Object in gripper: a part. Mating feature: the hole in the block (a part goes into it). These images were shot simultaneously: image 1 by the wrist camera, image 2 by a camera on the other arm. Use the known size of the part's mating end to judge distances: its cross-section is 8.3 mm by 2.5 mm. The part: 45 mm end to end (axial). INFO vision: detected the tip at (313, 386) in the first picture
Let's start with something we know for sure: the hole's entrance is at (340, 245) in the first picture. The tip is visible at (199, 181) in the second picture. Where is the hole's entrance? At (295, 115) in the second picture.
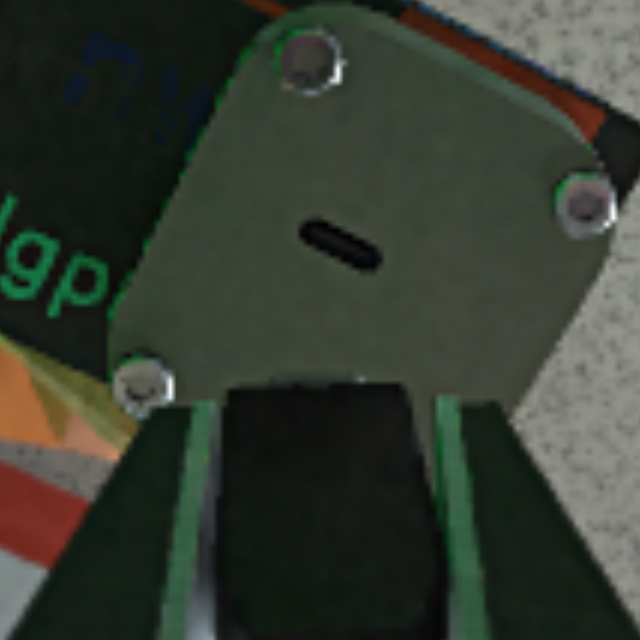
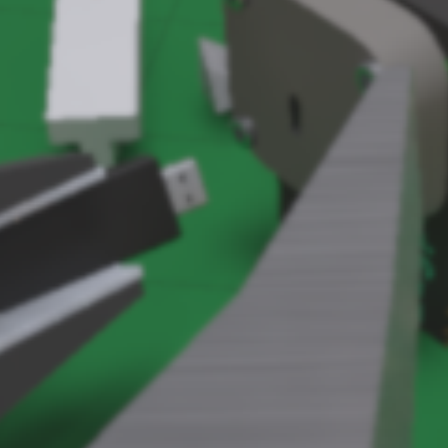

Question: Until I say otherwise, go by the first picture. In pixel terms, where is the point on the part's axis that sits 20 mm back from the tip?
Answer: (321, 483)
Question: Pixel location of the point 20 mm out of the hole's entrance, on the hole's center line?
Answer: (341, 315)
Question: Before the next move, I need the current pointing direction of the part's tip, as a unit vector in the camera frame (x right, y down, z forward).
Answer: [-0.04, -0.42, 0.91]
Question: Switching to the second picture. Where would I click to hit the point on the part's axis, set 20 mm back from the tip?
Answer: (94, 223)
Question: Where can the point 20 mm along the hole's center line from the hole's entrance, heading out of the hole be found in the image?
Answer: (203, 157)
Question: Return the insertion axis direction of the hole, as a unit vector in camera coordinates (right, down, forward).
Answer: [0.74, -0.42, 0.52]
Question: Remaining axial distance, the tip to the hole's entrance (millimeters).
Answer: 24.7 mm
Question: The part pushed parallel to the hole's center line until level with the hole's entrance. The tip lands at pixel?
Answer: (313, 128)
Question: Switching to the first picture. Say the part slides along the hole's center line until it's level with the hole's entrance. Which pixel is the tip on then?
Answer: (316, 290)
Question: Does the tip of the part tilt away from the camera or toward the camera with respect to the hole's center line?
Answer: away
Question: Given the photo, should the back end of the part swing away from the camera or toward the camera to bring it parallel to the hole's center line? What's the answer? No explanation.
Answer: away
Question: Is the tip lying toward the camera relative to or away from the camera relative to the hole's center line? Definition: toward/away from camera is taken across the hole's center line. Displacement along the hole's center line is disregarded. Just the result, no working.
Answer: away
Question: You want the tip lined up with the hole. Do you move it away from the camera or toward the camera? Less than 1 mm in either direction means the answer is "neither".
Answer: toward
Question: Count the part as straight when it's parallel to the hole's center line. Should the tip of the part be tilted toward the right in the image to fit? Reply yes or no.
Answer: yes
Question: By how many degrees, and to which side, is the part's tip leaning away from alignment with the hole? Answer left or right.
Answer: 2.3 degrees, left
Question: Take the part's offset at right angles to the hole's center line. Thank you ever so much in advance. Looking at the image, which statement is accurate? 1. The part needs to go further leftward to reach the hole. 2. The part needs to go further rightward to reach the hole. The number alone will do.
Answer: 2
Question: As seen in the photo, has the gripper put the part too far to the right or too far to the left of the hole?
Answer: It has put it too far to the left.
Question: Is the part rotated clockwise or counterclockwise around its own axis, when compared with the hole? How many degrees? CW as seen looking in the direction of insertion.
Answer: 28.3° counterclockwise
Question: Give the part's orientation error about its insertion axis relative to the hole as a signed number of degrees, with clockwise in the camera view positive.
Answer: -28.3°
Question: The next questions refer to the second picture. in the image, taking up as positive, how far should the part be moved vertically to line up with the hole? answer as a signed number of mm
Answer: +3.4 mm
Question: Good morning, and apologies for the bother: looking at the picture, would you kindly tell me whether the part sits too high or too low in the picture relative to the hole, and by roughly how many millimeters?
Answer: Too low, by 3.4 mm
